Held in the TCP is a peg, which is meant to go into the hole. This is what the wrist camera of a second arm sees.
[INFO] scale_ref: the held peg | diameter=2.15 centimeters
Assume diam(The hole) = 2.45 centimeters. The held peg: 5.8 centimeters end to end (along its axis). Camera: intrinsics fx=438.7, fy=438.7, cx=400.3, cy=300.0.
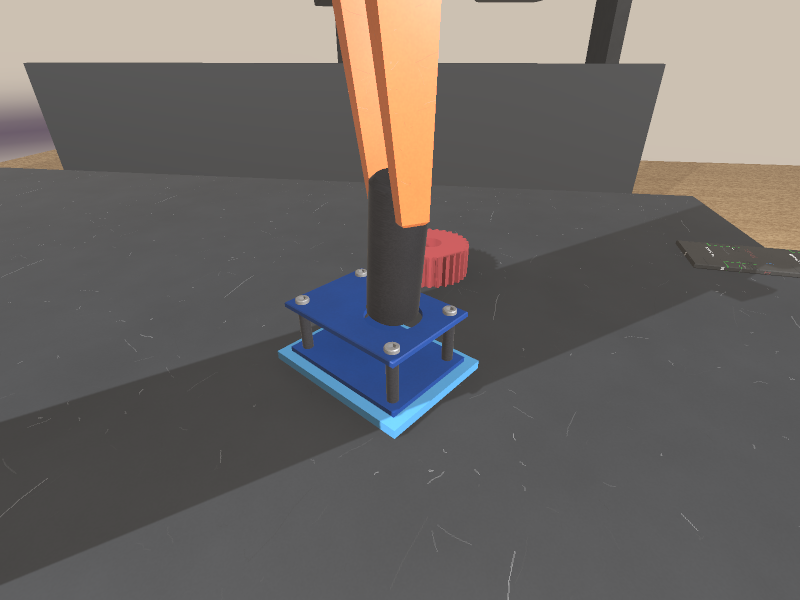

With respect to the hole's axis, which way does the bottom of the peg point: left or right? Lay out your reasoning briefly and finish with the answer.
Bottom at [392, 312]
30 mm back along its center line: [396, 248]
If it were straight, that would be at [391, 244]
The difference has a component of 4.9 px right
At about 2.68 px/mm, that's 4.9 / 2.68 = 1.8 mm
Its top leans asin(1.8 / 30) = 3° that way, so its bottom points left
So: Left

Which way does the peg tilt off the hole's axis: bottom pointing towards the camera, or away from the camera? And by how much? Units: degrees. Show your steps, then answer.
Bottom at [392, 312]
30 mm back along its center line: [396, 248]
If it were straight, that would be at [391, 244]
The difference has a component of 3.7 px towards the camera
At about 1.05 px/mm, that's 3.7 / 1.05 = 3.5 mm
Its top leans asin(3.5 / 30) = 7° that way, so its bottom points away from the camera
So: Away, 7°
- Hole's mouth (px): [393, 314]
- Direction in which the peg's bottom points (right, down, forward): [-0.06, 0.80, 0.60]
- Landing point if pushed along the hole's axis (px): [392, 315]
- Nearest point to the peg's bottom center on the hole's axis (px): [393, 311]
